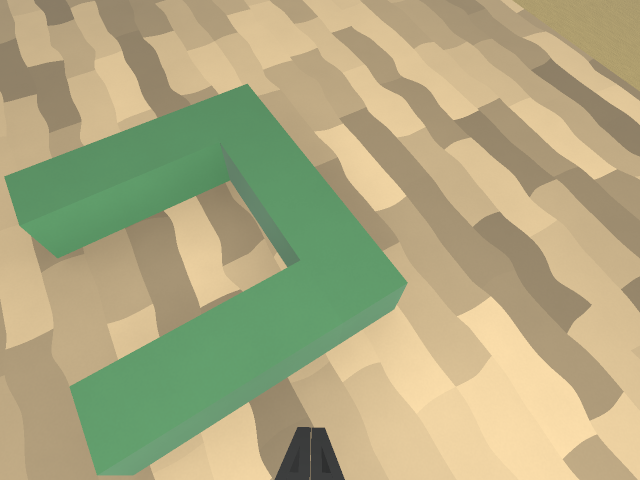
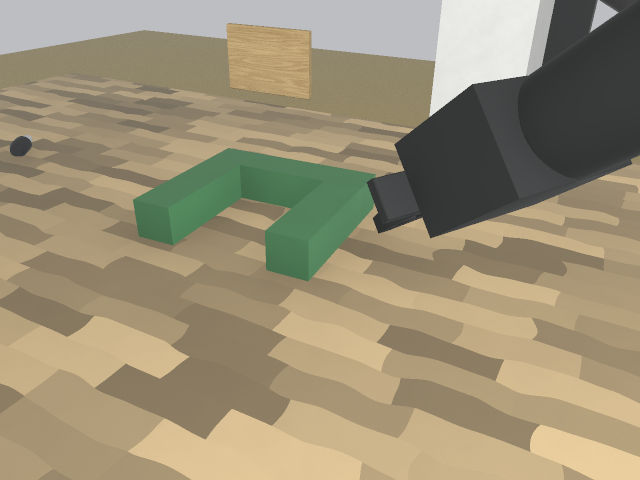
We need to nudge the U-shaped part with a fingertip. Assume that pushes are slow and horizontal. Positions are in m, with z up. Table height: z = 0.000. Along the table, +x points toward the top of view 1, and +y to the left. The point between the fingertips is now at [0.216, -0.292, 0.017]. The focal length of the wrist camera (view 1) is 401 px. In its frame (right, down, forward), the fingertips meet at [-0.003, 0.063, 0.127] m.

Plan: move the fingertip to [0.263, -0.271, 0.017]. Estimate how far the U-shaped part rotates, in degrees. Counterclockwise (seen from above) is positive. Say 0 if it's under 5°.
0
